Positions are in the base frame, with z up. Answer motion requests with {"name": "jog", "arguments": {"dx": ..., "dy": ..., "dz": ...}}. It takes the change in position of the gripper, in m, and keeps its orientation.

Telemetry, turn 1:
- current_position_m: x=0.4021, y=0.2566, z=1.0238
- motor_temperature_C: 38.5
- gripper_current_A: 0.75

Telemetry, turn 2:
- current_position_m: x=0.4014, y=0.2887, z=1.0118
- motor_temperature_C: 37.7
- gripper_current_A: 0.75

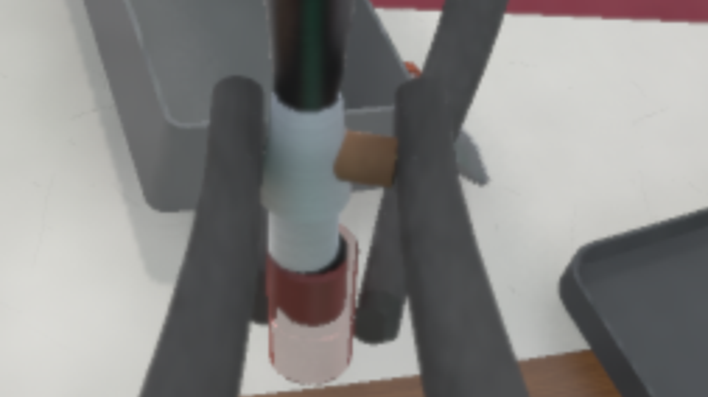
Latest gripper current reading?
0.75 A
